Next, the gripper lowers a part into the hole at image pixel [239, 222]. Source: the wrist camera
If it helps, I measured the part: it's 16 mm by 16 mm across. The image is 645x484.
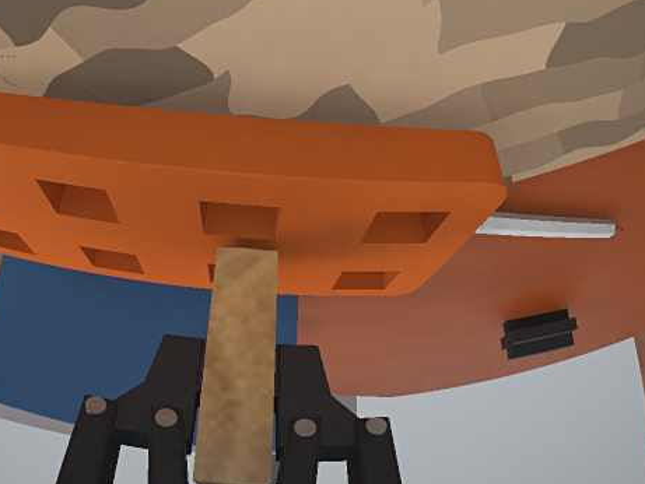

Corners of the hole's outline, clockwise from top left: (199, 200), (281, 207), (275, 239), (203, 234)
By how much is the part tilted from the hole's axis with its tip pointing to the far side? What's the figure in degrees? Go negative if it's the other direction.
9
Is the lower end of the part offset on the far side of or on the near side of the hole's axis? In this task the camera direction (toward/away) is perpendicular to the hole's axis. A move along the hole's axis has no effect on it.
Far side
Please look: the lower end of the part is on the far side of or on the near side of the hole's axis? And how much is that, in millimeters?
Far side, 19 mm
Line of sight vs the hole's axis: 65°
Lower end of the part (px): (246, 260)
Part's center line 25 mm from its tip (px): (241, 342)
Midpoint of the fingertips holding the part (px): (240, 352)
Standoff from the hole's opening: 3 mm
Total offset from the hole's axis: 19 mm
